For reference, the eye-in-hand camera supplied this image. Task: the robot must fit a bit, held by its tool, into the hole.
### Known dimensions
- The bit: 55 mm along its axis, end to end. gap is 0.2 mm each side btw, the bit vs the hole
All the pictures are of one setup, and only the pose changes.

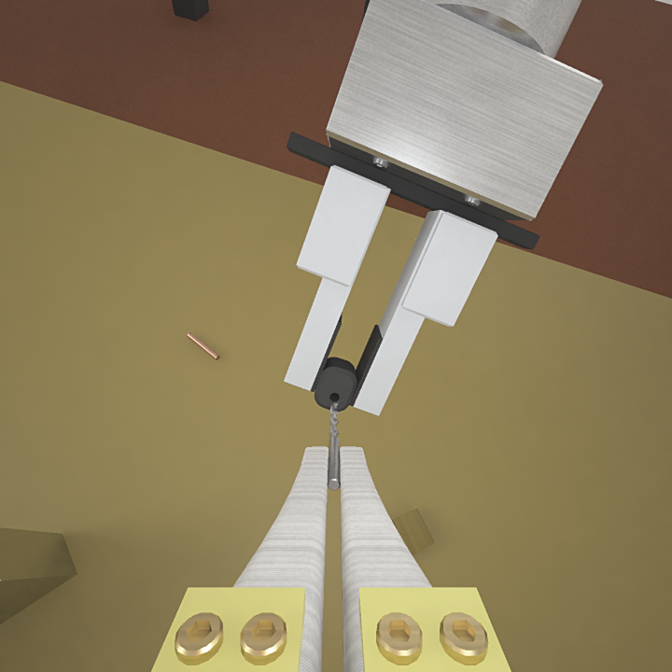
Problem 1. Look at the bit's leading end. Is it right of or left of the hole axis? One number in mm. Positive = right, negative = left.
0

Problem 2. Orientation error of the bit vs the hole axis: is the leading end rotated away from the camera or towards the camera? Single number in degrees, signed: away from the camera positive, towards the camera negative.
0

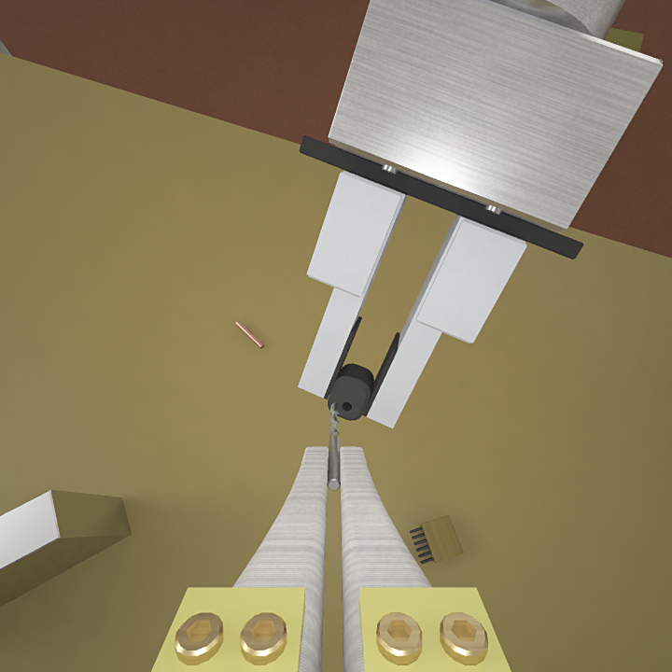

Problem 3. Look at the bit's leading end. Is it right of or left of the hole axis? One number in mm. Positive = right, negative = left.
-5

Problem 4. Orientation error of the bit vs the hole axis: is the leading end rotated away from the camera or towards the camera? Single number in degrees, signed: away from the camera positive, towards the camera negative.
7

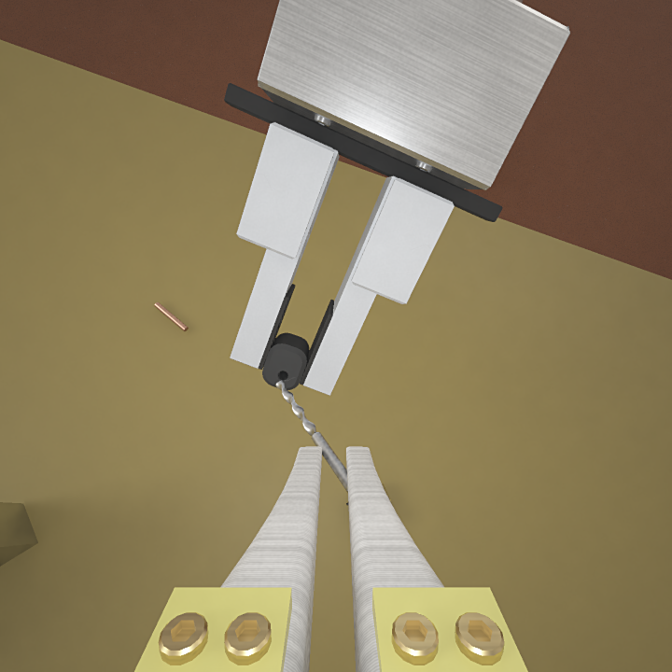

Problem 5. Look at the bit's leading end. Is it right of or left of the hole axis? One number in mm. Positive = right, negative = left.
0

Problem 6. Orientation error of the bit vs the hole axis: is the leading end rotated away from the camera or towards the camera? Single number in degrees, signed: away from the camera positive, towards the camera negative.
-4

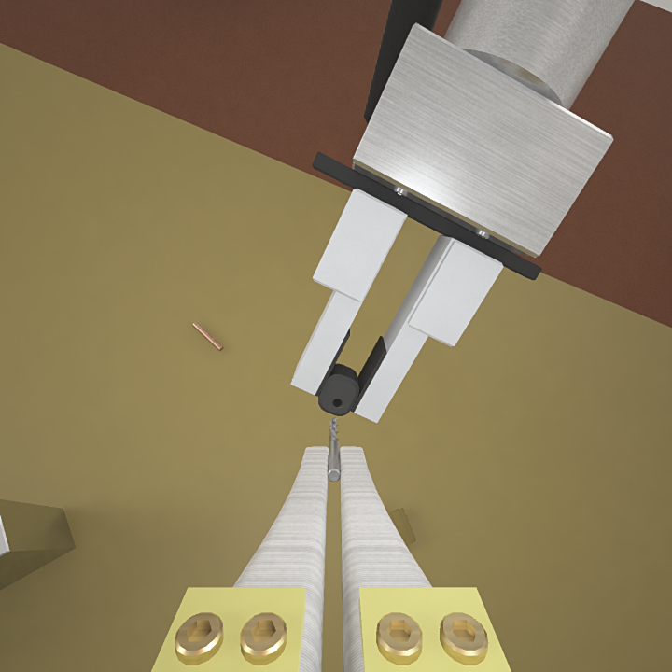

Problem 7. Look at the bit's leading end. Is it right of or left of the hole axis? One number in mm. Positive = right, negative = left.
-1

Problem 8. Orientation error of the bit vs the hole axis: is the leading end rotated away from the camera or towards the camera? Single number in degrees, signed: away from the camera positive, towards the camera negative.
11

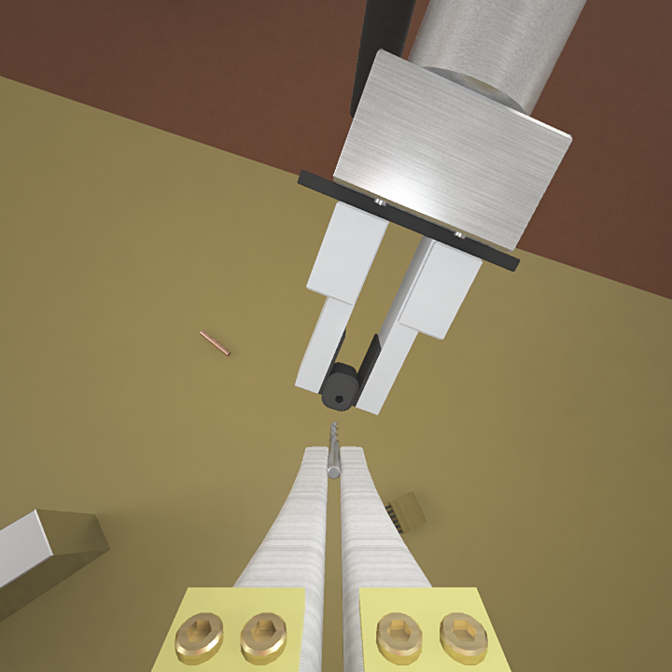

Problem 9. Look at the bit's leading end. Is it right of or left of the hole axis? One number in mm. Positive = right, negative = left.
-2

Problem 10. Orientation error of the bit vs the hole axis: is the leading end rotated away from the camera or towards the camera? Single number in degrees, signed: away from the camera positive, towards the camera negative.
15

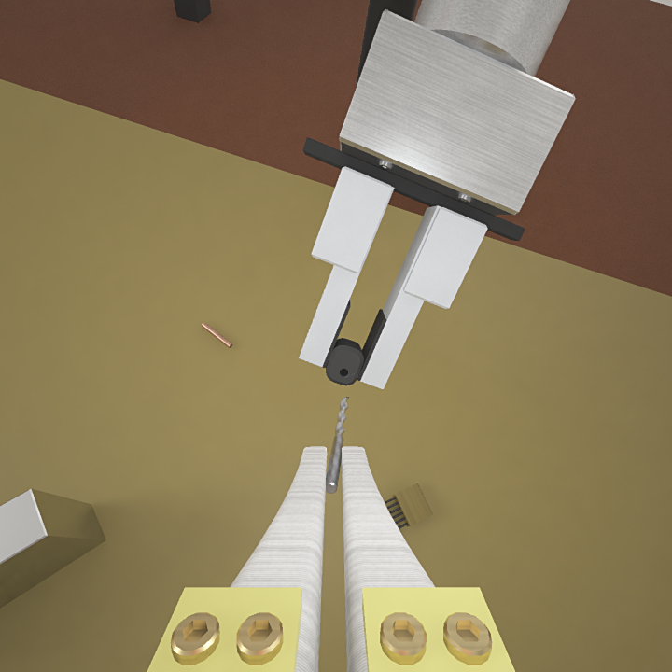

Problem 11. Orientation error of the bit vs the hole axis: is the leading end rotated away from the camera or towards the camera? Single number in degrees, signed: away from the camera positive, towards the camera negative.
-4

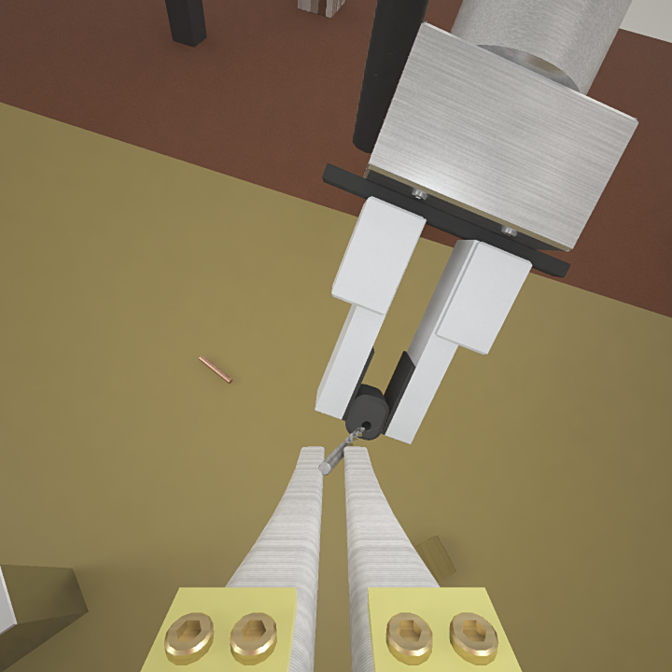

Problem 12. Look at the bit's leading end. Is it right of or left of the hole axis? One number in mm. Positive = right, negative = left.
-3

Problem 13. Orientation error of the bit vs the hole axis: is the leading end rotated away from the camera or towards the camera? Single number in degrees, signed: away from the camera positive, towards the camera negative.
16

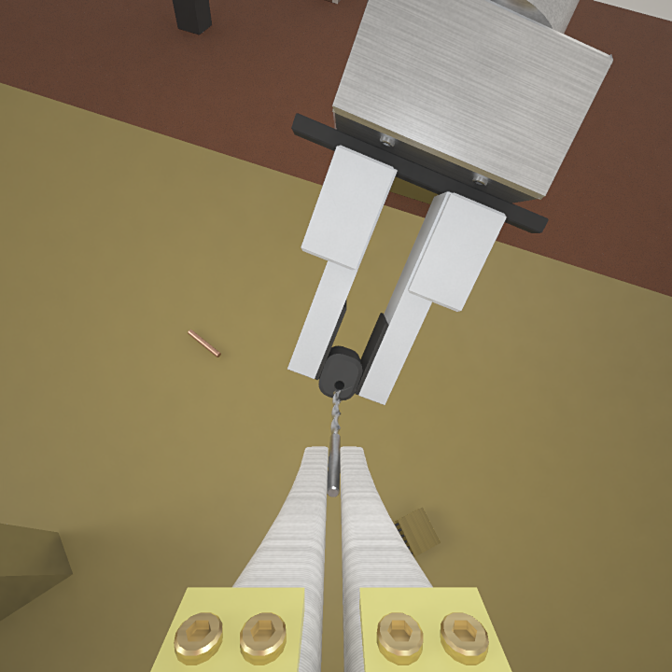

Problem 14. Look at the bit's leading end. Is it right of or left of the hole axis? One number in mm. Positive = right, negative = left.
-1

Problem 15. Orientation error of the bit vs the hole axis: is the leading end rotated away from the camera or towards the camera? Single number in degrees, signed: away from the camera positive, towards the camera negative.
-10
